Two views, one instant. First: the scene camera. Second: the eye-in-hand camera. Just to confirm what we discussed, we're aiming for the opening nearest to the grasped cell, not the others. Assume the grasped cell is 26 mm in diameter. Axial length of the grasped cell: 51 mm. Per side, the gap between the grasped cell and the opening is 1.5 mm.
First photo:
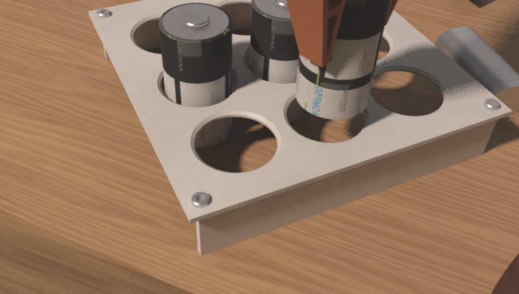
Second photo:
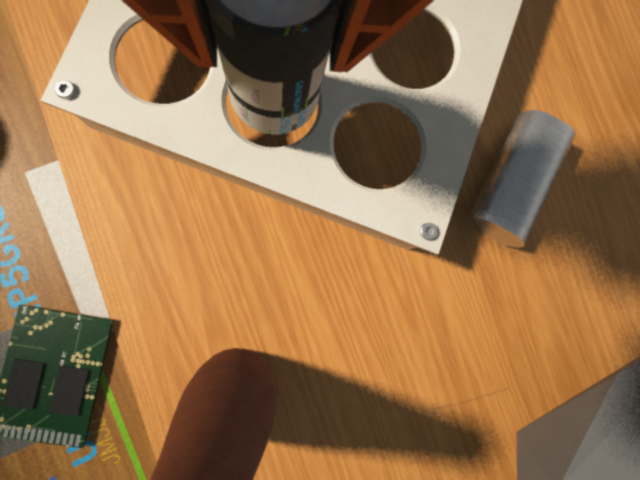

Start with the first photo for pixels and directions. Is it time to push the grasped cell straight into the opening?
Yes. It's lined up and straight, so slide it straight in.
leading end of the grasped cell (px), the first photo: (331, 96)
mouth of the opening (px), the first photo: (326, 113)
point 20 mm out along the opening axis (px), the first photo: (332, 69)
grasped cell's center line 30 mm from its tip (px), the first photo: (343, 23)
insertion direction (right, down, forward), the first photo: [-0.04, 0.72, 0.70]
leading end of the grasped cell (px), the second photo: (274, 91)
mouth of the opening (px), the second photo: (272, 101)
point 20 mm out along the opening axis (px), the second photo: (271, 69)
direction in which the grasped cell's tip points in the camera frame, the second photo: [-0.11, 0.10, 0.99]
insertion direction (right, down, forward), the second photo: [-0.10, 0.10, 0.99]
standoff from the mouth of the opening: 0.83 cm
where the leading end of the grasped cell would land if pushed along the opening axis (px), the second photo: (274, 103)
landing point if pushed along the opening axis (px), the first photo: (328, 113)
